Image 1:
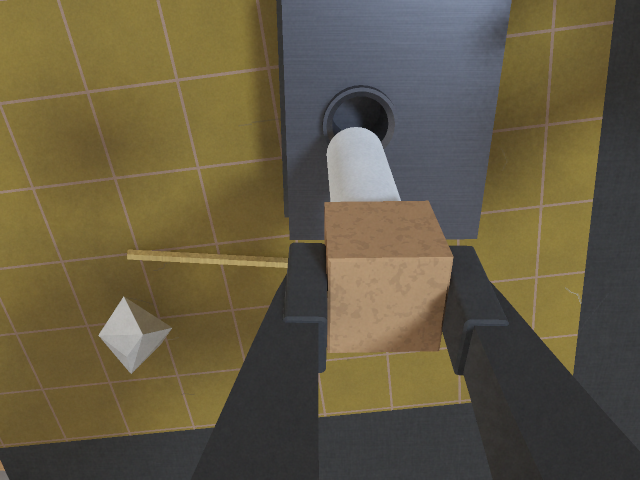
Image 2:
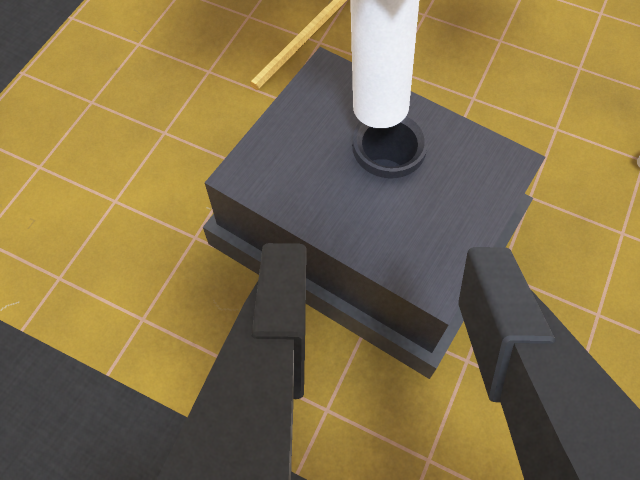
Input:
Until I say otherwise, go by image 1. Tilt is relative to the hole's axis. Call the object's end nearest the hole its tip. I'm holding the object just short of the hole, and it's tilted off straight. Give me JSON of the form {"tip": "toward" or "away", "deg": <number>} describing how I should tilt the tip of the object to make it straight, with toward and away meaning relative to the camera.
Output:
{"tip": "away", "deg": 4}
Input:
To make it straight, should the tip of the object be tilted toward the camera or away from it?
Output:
The tip should be tilted 4° away from the camera.
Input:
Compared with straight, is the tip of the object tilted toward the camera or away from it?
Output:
The tip is tilted 4° toward the camera.
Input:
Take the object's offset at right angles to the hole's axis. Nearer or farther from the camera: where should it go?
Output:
nearer
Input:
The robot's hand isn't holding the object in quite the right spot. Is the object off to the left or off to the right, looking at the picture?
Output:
It's off to the left.
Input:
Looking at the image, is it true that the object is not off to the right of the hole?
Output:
Yes
